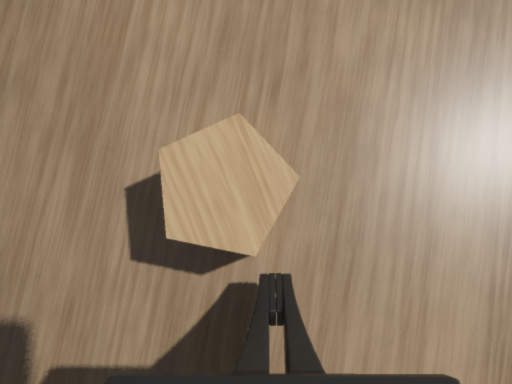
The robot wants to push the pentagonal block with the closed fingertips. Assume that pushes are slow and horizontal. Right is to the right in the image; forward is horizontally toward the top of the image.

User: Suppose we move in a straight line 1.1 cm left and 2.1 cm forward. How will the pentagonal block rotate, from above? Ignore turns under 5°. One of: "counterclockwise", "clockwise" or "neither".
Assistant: neither

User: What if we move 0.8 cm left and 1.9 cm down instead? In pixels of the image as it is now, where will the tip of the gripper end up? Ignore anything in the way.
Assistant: [256, 275]
